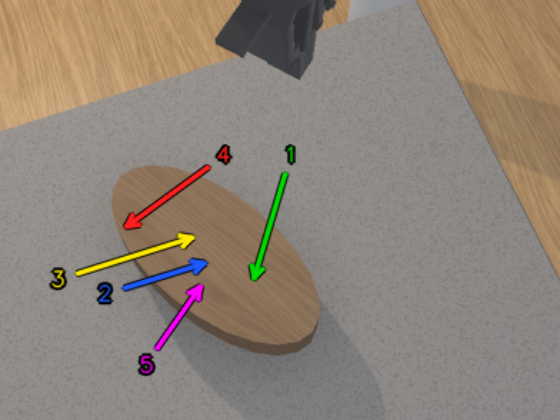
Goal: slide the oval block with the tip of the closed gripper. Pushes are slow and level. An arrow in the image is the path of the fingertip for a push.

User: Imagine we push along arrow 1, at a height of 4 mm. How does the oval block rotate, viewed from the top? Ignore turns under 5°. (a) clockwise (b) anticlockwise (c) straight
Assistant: a
